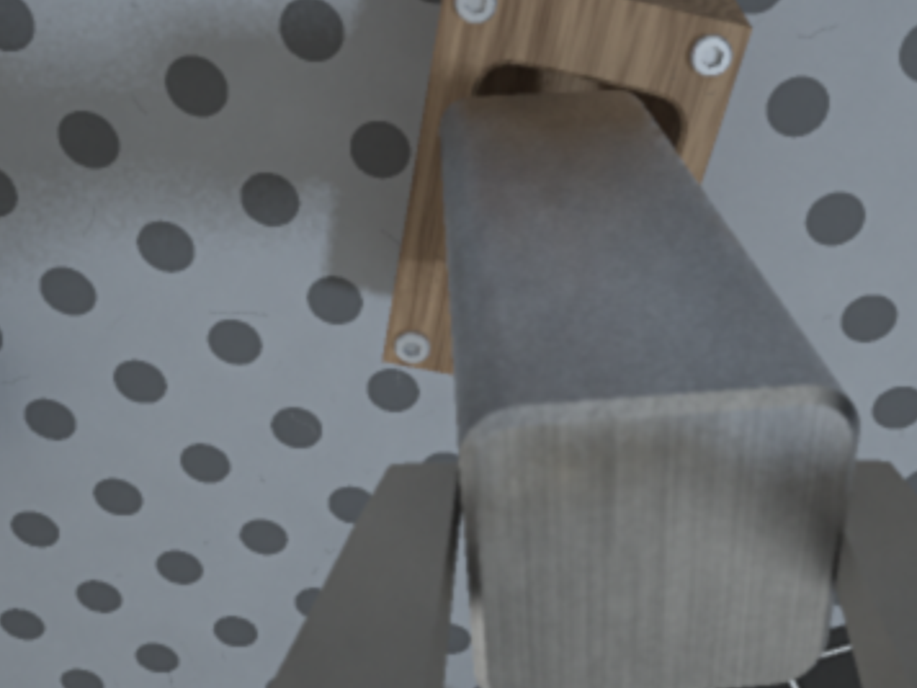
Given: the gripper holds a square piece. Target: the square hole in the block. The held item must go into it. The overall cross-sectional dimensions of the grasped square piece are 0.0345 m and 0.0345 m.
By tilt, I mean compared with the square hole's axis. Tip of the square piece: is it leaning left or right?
Left.
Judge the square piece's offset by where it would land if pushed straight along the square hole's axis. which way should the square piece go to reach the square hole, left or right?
right
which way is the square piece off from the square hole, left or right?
left
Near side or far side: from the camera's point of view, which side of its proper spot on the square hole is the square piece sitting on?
Near side
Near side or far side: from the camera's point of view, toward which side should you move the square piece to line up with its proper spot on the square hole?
Far side
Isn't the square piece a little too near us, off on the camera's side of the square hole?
Yes
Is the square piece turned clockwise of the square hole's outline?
No.
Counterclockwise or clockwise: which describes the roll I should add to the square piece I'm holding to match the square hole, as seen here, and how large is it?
Clockwise, 14°.
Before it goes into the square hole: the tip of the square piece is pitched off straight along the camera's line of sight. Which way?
Away from the lens
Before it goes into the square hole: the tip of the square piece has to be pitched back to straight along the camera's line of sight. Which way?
Toward the lens
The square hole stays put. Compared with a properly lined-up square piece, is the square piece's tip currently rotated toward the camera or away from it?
The tip is rotated 4° away from the camera.
